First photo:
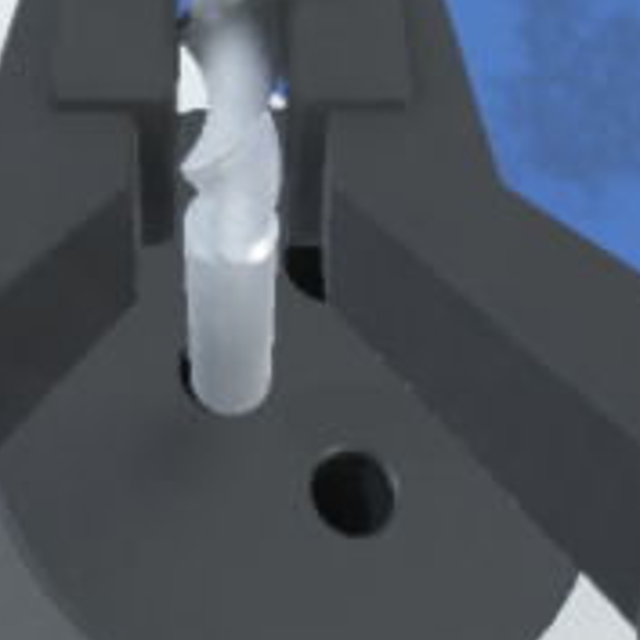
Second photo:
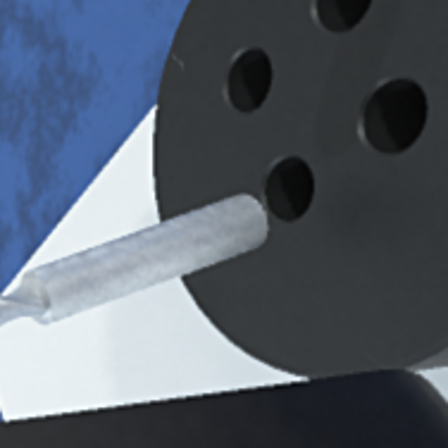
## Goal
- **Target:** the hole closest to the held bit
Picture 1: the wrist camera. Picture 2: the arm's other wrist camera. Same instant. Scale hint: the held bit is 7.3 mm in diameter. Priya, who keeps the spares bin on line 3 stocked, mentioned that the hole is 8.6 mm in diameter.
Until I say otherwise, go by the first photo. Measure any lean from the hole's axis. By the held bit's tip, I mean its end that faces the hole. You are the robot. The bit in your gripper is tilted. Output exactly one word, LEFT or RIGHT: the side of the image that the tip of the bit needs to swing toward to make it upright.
LEFT
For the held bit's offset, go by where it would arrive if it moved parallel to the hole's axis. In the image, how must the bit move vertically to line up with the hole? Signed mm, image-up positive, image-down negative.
+5.0 mm
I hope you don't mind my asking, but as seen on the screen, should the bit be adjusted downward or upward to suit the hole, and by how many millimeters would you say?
Upward, 5.0 mm
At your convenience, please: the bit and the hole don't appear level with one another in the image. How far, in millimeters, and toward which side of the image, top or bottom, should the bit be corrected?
Toward the top, 5.0 mm
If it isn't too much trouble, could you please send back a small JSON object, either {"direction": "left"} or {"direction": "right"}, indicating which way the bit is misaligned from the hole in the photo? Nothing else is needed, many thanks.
{"direction": "left"}
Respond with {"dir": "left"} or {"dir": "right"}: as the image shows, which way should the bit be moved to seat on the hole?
{"dir": "right"}
